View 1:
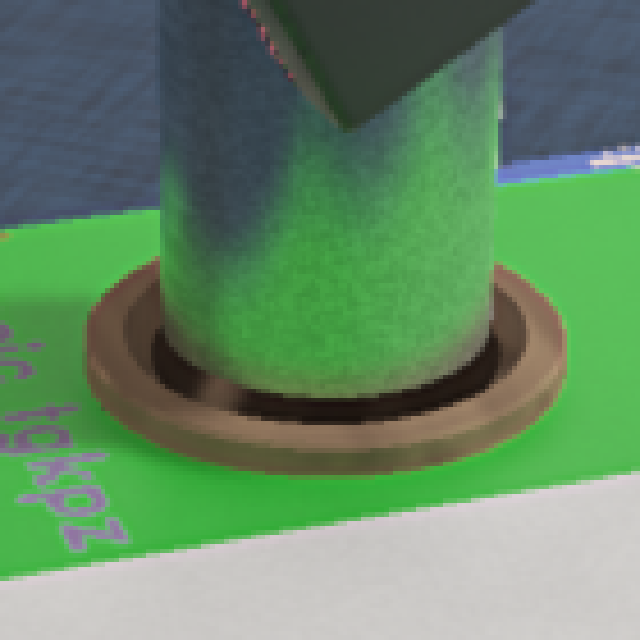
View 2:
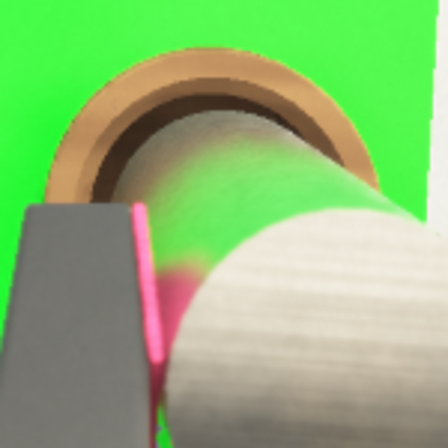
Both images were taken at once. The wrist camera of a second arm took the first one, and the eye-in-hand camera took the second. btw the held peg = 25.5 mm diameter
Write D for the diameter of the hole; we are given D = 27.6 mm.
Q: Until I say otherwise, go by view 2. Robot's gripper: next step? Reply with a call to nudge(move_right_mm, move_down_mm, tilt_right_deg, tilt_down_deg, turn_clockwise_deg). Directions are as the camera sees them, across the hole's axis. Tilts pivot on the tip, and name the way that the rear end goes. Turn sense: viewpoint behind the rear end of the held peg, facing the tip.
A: nudge(-0.9, -0.5, 0, 0, 0)
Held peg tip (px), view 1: (326, 319)
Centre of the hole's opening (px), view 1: (326, 327)
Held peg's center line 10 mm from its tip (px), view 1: (328, 202)
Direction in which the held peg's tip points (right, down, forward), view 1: [-0.05, 0.87, 0.49]
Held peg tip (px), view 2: (224, 228)
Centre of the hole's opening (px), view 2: (214, 222)
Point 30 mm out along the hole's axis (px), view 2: (268, 300)
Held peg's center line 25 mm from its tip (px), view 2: (271, 291)
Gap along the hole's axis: 1 mm
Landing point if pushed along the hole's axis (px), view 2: (222, 226)
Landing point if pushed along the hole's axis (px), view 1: (326, 333)
